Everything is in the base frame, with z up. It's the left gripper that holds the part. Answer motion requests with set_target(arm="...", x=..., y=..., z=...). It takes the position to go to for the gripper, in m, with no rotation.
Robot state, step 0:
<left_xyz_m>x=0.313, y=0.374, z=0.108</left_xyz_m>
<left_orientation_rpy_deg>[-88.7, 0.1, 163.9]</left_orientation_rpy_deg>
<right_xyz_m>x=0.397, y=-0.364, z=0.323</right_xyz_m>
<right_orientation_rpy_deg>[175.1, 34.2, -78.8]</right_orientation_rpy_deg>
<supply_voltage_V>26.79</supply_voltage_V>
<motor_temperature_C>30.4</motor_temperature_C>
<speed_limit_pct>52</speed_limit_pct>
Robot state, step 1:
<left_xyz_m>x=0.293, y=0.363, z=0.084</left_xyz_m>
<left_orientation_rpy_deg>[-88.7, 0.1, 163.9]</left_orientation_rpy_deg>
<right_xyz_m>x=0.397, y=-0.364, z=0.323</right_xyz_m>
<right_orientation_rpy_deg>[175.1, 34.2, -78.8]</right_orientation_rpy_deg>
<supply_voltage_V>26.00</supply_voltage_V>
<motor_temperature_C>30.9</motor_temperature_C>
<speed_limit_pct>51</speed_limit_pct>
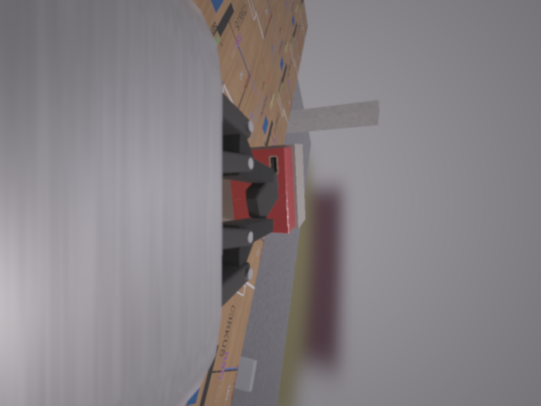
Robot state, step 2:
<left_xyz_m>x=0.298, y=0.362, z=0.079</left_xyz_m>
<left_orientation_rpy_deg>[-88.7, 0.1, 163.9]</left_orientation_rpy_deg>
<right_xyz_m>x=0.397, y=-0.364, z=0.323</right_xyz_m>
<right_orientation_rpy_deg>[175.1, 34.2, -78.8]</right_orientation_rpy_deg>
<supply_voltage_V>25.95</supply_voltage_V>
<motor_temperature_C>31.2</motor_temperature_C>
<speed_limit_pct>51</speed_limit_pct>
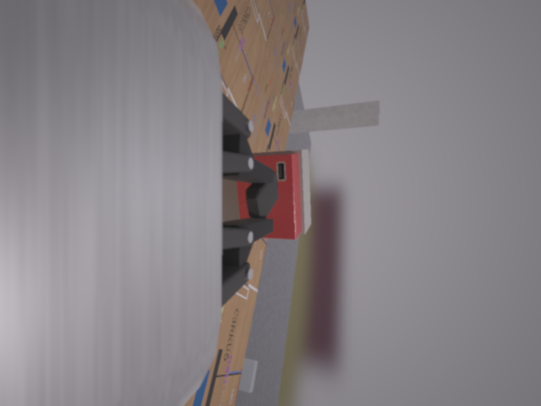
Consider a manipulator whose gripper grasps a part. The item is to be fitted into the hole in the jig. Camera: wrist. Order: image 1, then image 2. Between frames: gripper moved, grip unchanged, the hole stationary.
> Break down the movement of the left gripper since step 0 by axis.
x=-0.015, y=-0.012, z=-0.029

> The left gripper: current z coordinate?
0.079 m

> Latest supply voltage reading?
25.95 V
